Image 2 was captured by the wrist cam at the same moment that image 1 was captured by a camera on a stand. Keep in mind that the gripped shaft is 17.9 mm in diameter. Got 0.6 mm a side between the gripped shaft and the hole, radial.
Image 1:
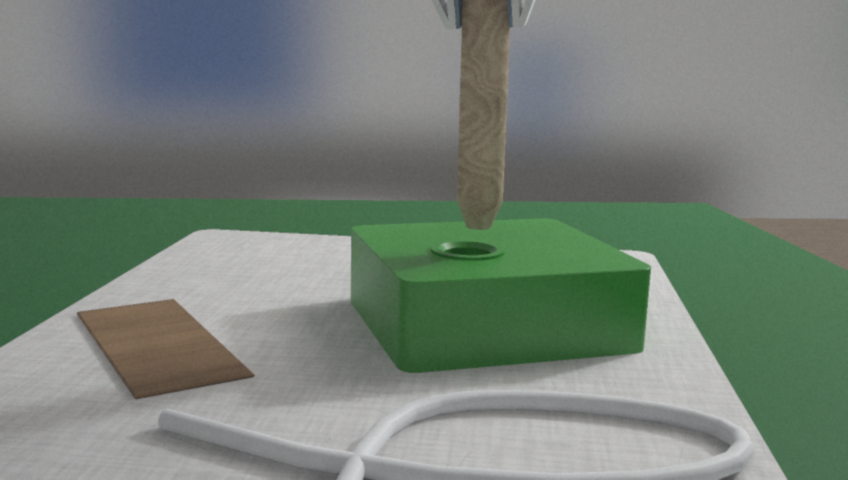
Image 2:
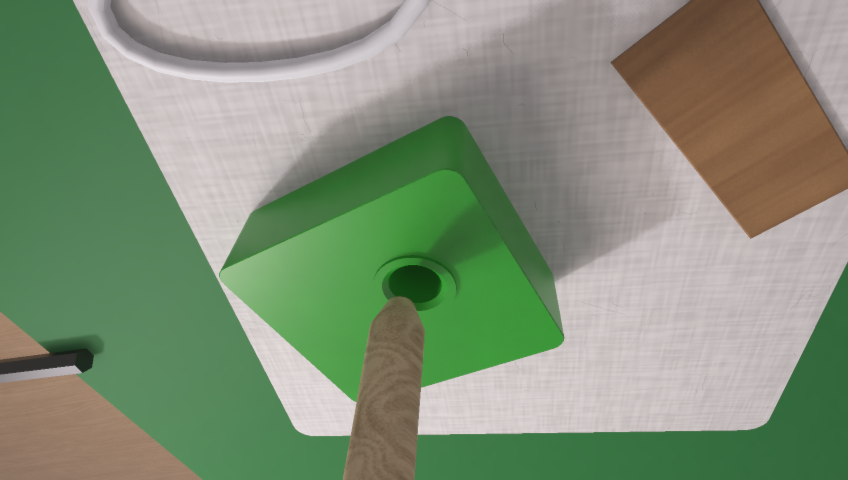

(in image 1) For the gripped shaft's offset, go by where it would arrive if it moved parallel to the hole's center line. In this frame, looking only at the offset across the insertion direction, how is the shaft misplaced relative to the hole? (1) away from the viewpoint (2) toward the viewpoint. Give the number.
2

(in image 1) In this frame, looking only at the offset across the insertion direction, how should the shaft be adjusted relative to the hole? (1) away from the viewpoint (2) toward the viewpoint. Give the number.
1

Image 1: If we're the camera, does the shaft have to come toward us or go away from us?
away from us

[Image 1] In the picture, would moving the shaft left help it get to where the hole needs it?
Yes

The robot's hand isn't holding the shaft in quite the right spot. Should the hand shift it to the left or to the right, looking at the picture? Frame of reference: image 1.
It should shift it to the left.
